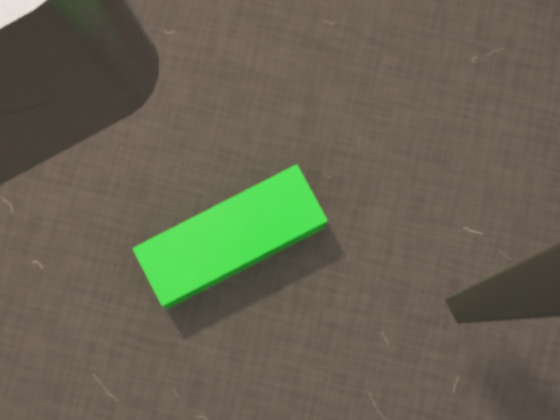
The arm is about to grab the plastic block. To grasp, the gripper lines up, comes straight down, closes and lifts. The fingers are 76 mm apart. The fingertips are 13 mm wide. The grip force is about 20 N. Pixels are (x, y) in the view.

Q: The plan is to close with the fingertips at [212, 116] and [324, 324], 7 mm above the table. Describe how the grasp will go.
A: It's held firmly, and lifts cleanly.
